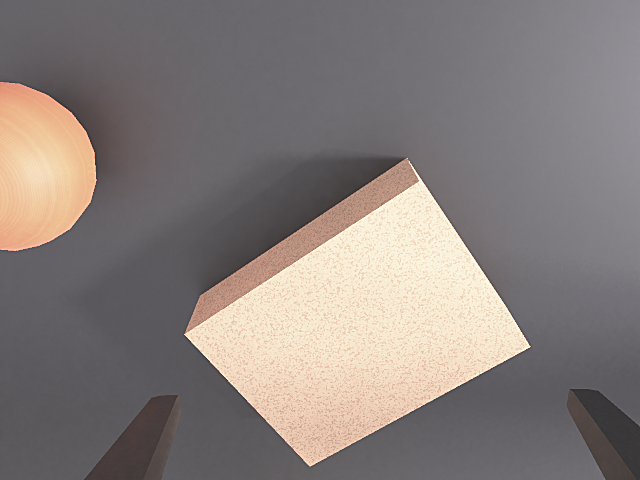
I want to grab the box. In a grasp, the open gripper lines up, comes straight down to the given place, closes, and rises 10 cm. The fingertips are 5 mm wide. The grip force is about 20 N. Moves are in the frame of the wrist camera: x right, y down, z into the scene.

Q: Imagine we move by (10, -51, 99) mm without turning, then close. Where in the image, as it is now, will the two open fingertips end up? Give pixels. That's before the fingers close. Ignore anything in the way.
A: (266, 200) and (481, 196)

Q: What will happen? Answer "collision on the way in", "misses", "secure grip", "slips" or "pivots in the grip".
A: slips
